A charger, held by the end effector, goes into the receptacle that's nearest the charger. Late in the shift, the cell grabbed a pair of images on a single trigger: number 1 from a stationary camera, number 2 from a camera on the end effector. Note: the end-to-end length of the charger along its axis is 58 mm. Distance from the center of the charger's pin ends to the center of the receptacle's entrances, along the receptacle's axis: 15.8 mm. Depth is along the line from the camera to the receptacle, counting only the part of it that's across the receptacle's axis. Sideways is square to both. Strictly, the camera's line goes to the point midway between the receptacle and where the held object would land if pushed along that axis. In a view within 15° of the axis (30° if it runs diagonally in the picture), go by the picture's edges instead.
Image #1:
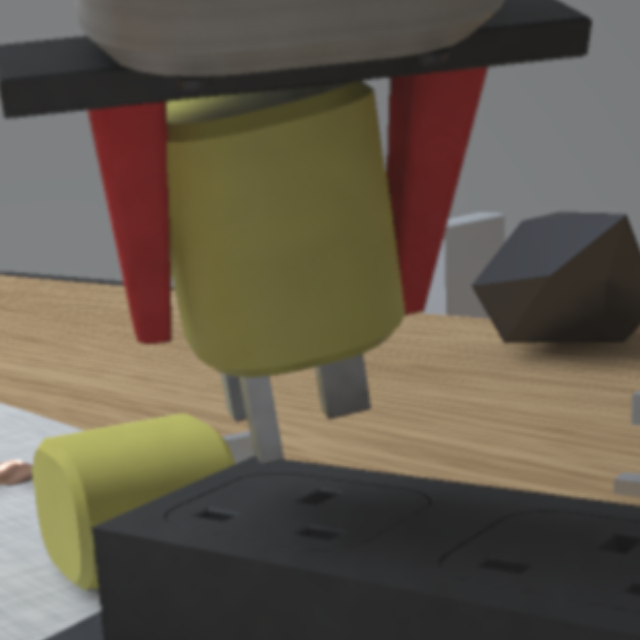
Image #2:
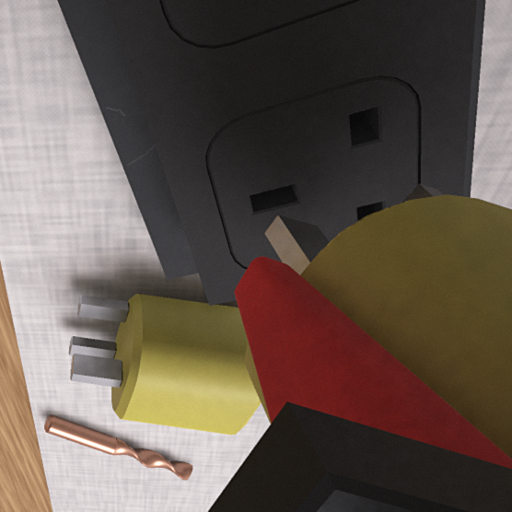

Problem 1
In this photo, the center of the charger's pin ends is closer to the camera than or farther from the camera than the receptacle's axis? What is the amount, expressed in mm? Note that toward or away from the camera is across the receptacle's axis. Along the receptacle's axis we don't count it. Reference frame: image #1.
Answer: 0.5 mm farther

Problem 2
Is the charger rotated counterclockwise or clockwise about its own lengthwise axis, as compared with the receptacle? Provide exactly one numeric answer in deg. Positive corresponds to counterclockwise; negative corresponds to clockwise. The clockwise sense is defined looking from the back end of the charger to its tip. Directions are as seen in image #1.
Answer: -42.5

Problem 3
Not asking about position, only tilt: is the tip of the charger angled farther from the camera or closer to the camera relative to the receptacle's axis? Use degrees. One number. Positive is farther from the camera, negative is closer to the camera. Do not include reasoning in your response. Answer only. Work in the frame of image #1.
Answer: 7.5

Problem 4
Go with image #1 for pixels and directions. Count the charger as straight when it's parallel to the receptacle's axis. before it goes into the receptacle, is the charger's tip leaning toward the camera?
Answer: no

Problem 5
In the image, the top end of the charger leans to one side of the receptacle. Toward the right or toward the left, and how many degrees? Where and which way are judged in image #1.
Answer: Toward the left, 6.1°

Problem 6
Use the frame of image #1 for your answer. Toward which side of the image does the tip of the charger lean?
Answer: Right
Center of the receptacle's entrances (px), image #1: (295, 507)
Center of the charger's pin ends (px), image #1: (306, 422)
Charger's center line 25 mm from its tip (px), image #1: (283, 289)
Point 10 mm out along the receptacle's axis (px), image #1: (292, 455)
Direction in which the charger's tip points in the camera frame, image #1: [0.23, 0.90, 0.37]
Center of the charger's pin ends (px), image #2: (325, 237)
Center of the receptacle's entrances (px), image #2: (314, 189)
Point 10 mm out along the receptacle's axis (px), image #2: (328, 221)
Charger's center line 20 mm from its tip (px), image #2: (388, 321)
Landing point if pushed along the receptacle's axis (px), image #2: (302, 184)
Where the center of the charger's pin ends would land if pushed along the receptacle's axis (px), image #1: (310, 506)

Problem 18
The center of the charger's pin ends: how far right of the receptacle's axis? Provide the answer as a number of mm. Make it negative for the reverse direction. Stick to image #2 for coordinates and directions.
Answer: -1.5
